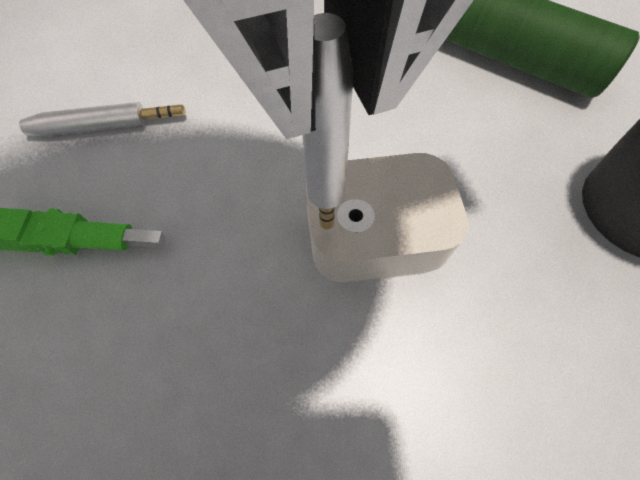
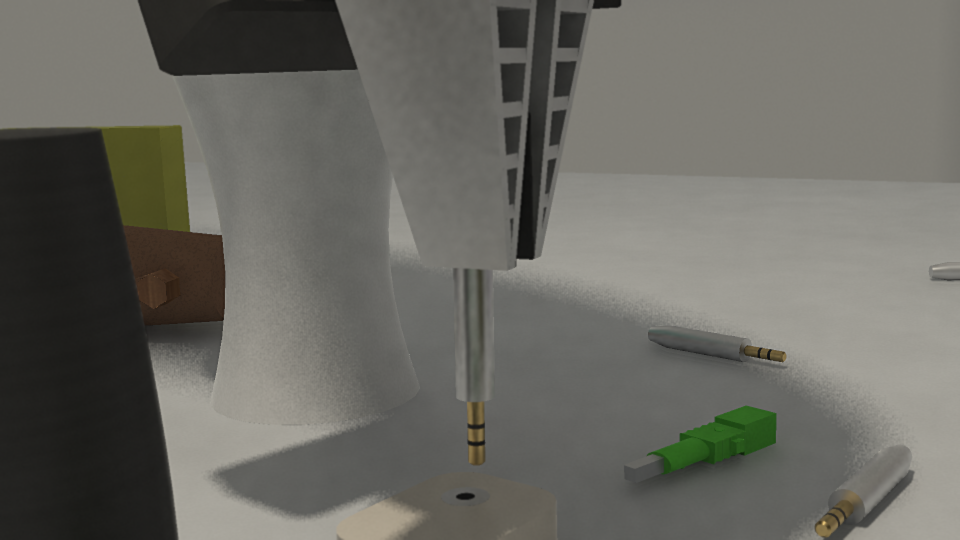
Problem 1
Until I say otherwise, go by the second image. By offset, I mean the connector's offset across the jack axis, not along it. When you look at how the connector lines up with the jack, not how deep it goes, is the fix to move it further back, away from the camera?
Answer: No
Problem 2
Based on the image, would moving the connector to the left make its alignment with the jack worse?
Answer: No
